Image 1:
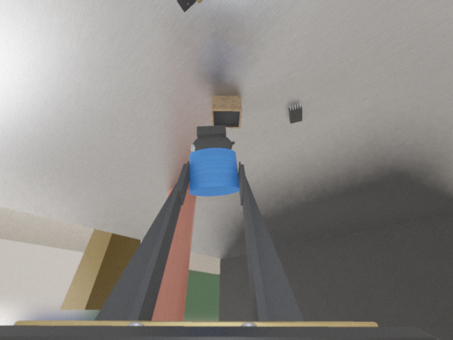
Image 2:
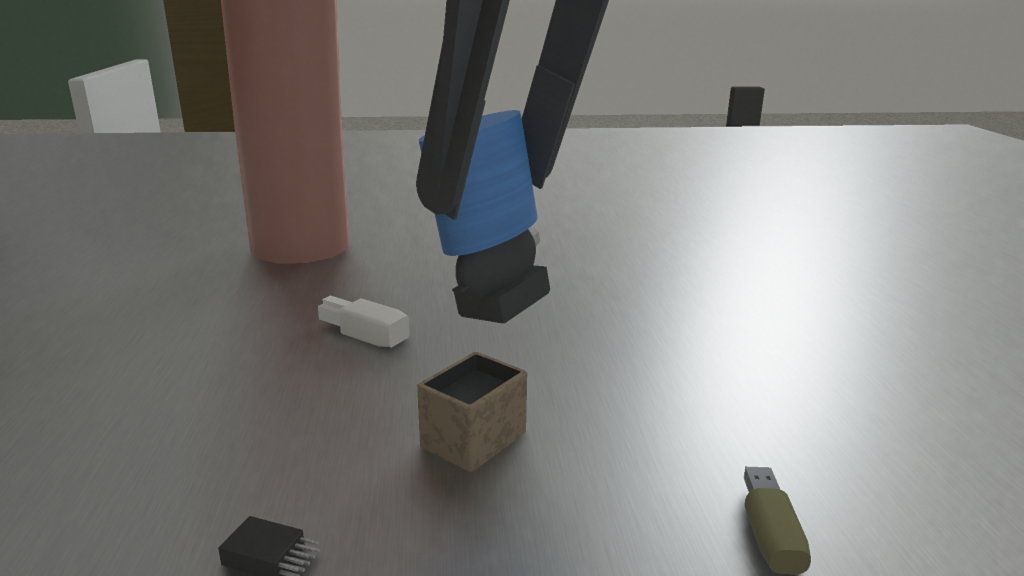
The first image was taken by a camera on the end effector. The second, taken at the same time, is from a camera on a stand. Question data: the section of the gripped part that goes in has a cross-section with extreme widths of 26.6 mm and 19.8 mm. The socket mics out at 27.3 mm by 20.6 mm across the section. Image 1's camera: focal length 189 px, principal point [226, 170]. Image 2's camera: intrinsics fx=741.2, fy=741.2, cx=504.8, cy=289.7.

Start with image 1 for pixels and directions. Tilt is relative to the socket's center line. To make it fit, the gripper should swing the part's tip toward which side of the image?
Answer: Right

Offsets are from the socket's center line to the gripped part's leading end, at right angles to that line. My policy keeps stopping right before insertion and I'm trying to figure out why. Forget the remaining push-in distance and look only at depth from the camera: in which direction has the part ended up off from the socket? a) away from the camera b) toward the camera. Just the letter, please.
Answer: b

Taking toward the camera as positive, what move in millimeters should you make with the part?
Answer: -1.8 mm

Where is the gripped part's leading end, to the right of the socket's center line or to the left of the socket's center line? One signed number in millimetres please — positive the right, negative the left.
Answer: -14.4

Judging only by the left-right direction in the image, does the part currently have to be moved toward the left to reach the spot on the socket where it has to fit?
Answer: No

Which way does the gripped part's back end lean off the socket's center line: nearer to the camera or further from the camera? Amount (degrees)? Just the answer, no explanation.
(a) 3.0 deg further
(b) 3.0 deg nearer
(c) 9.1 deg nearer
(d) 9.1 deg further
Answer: d
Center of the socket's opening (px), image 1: [226, 119]
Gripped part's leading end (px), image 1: [211, 132]
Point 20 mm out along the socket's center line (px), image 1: [226, 132]
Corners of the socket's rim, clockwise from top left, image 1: [212, 110], [240, 111], [238, 127], [213, 126]
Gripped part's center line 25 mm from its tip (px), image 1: [212, 154]
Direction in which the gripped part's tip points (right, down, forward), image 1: [-0.08, -0.89, 0.45]
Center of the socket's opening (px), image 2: [473, 377]
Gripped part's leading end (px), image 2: [505, 304]
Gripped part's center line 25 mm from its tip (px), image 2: [492, 234]
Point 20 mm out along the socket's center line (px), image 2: [472, 324]
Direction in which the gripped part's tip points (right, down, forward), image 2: [0.17, 0.92, 0.36]
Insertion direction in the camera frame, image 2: [-0.01, 0.92, 0.40]
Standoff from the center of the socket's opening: 22.8 mm
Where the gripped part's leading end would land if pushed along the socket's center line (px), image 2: [505, 364]
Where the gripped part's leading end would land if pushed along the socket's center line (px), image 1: [212, 117]
